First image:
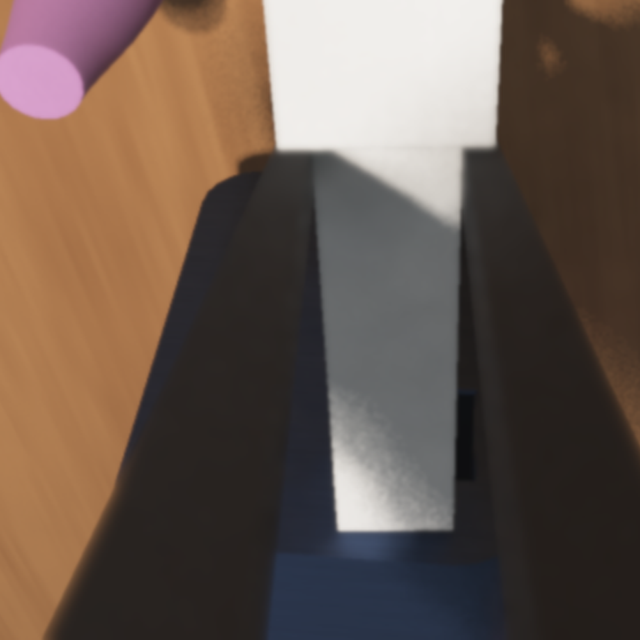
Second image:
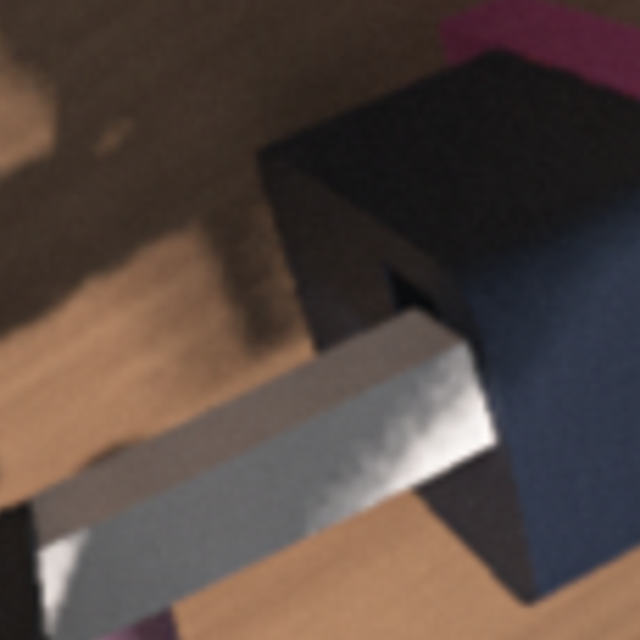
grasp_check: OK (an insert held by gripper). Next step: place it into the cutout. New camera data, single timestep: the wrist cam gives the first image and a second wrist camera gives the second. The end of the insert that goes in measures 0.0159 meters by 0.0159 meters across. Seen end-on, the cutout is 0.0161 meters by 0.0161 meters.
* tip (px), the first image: (395, 482)
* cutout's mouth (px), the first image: (420, 430)
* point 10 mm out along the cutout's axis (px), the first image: (421, 385)
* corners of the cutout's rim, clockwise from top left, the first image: (371, 386), (474, 392), (472, 478), (362, 471)
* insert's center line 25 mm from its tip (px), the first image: (392, 364)
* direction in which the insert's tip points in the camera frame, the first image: [0.02, 0.80, 0.59]
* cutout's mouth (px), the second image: (419, 328)
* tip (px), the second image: (453, 373)
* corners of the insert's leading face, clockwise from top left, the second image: (413, 308), (465, 341), (494, 440), (442, 402)
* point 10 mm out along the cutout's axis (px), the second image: (359, 357)
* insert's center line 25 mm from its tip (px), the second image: (297, 452)
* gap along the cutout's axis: 0.4 mm
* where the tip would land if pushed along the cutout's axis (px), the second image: (455, 372)
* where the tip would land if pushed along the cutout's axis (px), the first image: (395, 483)

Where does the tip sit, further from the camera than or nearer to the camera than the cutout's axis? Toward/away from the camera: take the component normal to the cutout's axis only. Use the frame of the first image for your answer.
nearer

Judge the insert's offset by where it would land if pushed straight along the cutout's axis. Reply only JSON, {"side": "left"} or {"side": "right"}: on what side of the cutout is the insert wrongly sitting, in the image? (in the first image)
{"side": "left"}

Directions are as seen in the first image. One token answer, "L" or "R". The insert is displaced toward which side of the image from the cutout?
L

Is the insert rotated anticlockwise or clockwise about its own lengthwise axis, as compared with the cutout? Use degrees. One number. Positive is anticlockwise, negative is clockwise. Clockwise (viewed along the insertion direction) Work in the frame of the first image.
4

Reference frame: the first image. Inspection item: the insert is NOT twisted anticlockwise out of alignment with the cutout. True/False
False

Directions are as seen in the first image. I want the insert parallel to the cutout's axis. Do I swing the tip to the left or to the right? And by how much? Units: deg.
left, 1°
